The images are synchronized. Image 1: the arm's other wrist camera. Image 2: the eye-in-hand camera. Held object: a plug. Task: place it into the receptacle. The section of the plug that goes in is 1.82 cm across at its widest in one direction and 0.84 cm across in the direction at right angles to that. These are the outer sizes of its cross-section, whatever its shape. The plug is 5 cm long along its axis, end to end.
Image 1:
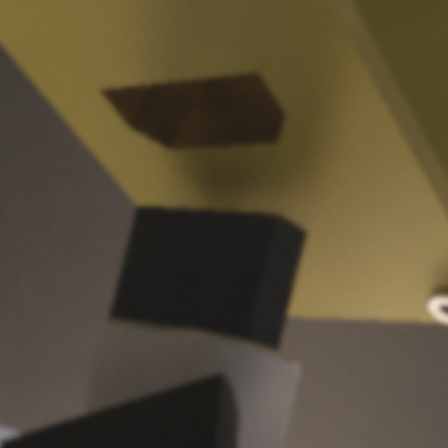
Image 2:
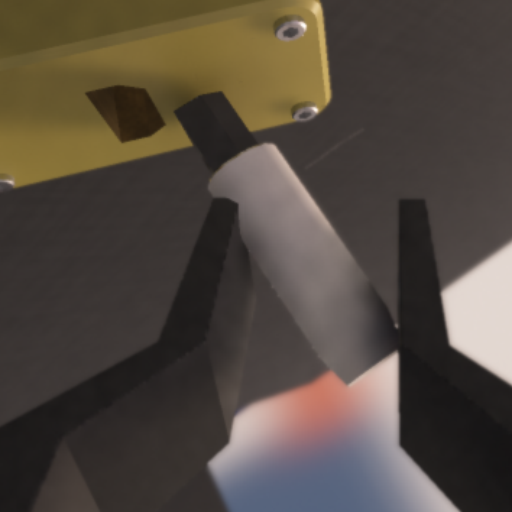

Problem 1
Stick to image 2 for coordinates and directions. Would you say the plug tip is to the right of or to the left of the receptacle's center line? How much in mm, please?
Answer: Right, 12.1 mm
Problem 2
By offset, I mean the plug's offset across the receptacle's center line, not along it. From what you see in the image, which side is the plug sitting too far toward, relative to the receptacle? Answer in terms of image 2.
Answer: The right
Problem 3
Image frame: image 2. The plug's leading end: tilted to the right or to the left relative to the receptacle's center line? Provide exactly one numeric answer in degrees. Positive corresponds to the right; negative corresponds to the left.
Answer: -20.5
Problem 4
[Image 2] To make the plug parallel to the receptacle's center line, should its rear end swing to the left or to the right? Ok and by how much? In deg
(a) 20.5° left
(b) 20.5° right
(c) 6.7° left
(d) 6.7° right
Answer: a
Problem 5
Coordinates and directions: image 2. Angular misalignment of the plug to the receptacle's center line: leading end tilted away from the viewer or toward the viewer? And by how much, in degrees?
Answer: Toward, 1.4°
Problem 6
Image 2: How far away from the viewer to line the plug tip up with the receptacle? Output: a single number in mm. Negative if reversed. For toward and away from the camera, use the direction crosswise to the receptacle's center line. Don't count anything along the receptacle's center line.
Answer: -0.3
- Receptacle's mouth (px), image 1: [198, 115]
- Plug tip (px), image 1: [230, 221]
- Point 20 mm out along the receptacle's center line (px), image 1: [112, 291]
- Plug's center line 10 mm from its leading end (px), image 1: [206, 318]
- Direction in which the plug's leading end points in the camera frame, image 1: [0.24, -0.97, 0.04]
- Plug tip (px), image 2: [206, 118]
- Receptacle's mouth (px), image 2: [130, 113]
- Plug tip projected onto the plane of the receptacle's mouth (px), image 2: [203, 103]
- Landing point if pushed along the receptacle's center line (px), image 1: [241, 198]
